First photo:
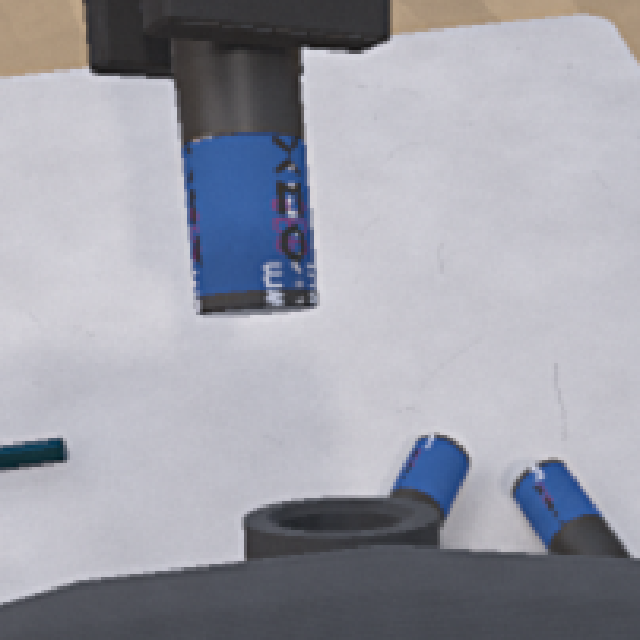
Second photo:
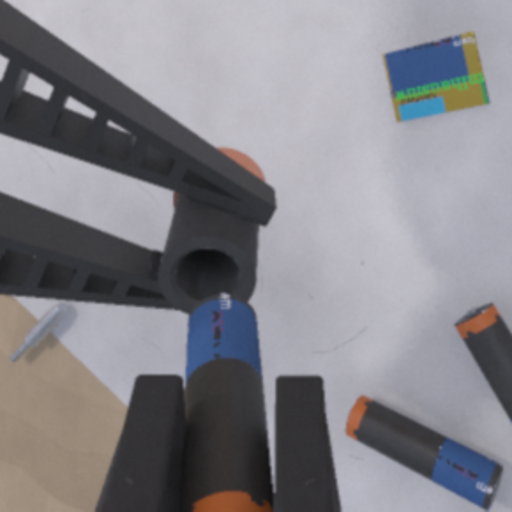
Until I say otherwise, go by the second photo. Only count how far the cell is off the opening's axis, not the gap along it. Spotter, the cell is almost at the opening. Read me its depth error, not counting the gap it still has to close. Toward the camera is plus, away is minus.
+8.0 mm
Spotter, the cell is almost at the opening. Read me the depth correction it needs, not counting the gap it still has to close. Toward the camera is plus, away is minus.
-8.0 mm
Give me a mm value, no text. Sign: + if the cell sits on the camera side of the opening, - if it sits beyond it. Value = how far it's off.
8.0
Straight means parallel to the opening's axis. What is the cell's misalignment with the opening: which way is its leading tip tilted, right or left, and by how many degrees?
Left, 5 degrees
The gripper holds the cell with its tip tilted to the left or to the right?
The tip is tilted to the left.
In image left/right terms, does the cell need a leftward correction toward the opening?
Yes
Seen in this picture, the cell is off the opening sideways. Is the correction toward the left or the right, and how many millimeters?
Toward the left, 4.6 mm
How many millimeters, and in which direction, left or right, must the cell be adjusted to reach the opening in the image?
4.6 mm, left
